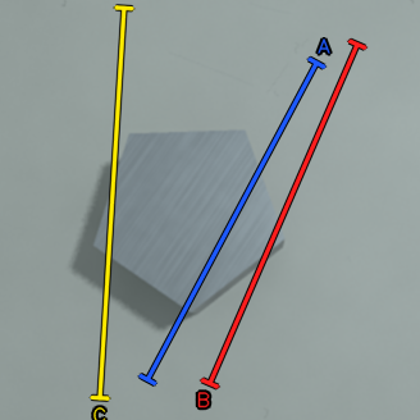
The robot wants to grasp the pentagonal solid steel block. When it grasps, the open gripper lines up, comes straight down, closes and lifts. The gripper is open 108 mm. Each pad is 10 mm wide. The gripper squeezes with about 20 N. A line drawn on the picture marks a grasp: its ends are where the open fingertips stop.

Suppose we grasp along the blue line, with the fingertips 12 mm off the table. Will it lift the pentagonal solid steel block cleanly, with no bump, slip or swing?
Yes.
